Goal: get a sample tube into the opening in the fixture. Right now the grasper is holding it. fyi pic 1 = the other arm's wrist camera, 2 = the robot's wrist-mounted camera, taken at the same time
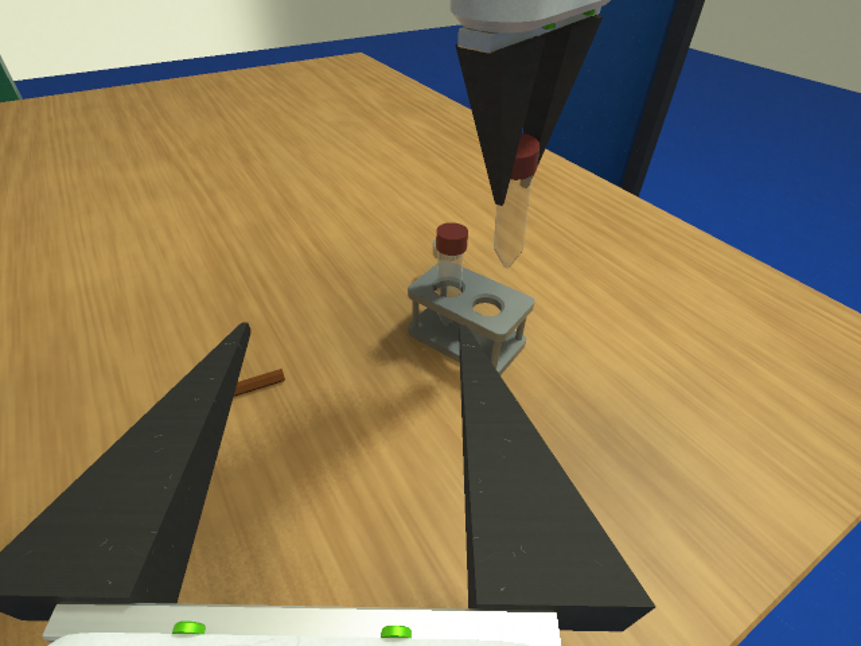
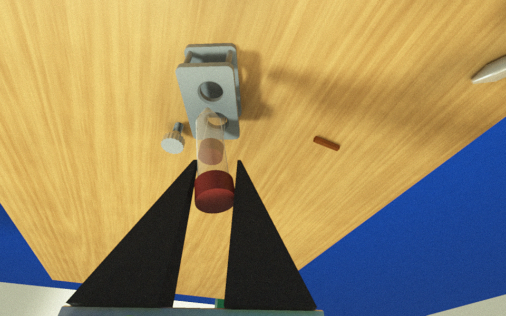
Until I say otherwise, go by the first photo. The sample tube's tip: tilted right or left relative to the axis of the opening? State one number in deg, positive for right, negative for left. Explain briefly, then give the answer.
Tip at [507, 265]
50 mm back along its center line: [513, 197]
If it were straight, that would be at [519, 188]
The difference has a component of 5.0 px left
At about 1.95 px/mm, that's 5.0 / 1.95 = 2.6 mm
Its tail end leans asin(2.6 / 50) = 3° that way, so its tip points right
So: 3
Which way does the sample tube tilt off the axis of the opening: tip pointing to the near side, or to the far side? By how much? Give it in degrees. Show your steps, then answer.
Tip at [507, 265]
50 mm back along its center line: [513, 197]
If it were straight, that would be at [519, 188]
The difference has a component of 8.5 px to the near side
At about 0.9 px/mm, that's 8.5 / 0.9 = 9.4 mm
Its tail end leans asin(9.4 / 50) = 11° that way, so its tip points to the far side
So: Far side, 11 degrees
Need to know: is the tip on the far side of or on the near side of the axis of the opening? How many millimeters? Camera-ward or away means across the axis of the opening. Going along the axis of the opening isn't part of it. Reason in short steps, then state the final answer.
The first photo: tip at [507, 265], opening at [487, 304]
The second photo: tip at [207, 109], opening at [211, 93]
Let g be the gap along the axis, d the offset away from the first photo's camera, and s the offset to the right in the first photo
s ≈ 8.6 mm
In the first photo it looks 24.4 mm out along the axis: 0.77 g + 0.64 d - 0.01 s = 24.4
In the second photo it looks -0.1 mm across the axis (right is positive): -0.71 d - 0.71 s = -0.1
Solving: g = 38.8 mm, d = -8.5 mm
So: Near side, 8.5 mm
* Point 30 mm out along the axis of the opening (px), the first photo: [492, 267]
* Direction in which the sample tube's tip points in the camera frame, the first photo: [0.07, 0.61, 0.79]
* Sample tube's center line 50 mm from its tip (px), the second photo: [211, 159]
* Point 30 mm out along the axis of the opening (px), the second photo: [206, 115]
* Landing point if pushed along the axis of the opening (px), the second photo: [214, 80]
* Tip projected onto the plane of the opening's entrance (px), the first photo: [499, 314]
